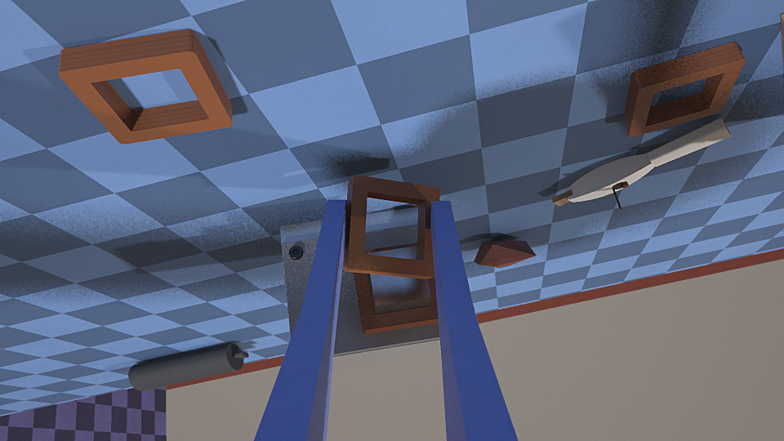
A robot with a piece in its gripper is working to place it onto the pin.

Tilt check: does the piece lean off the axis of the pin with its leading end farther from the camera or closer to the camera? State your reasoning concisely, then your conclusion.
Leading end at (389, 230)
10 mm back along its center line: (399, 224)
If it were straight, that would be at (389, 218)
The difference has a component of 4.3 px closer to the camera
At about 2.73 px/mm, that's 4.3 / 2.73 = 1.6 mm
Its rear end leans asin(1.6 / 10) = 9° that way, so its leading end points farther from the camera
=> farther
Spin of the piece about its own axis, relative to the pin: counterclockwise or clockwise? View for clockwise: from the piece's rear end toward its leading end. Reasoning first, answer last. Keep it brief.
Across its leading end, its midline runs from (386, 275) to (391, 186)
Matched to the pin, that would run from (394, 275) to (383, 186)
So it's rolled about 10° clockwise
=> clockwise
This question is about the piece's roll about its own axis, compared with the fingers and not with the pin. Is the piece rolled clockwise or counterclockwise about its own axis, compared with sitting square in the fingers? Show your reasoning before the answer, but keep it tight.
Across its leading end, its midline runs from (386, 275) to (391, 186)
Square in the fingers, that would run from (388, 275) to (389, 186)
So it's rolled about 2° clockwise
=> clockwise
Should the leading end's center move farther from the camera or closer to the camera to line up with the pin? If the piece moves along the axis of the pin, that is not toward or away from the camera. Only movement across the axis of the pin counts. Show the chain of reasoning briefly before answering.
Leading end at (389, 230), pin at (398, 274)
Gap along the axis ≈ 18.6 mm
Pushed straight on, it lands at (387, 249)
Its miss has a component of 23.8 px farther from the camera
Scale that way ≈ 2.5 px/mm
Offset = 23.8 / 2.5 = 9.5 mm
=> closer
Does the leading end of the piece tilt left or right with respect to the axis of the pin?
left
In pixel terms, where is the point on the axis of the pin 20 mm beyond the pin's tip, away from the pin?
(401, 255)
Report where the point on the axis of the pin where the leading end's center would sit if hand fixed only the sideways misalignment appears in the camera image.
(400, 257)
